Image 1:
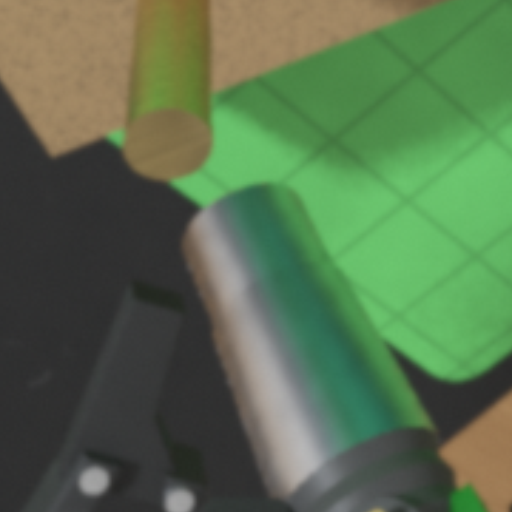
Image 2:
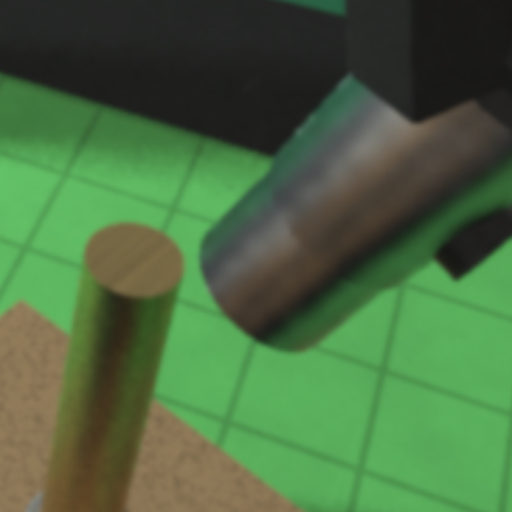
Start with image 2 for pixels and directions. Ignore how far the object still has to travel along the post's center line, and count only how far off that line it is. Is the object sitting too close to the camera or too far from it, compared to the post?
Too close
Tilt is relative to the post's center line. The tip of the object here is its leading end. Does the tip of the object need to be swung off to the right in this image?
Yes.
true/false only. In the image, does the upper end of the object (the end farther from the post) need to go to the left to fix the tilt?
true
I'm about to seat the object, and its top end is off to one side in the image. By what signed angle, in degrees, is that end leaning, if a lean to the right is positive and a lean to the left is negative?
24°
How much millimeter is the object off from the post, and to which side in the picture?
14.7 mm to the right
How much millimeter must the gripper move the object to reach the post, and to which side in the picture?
14.7 mm to the left
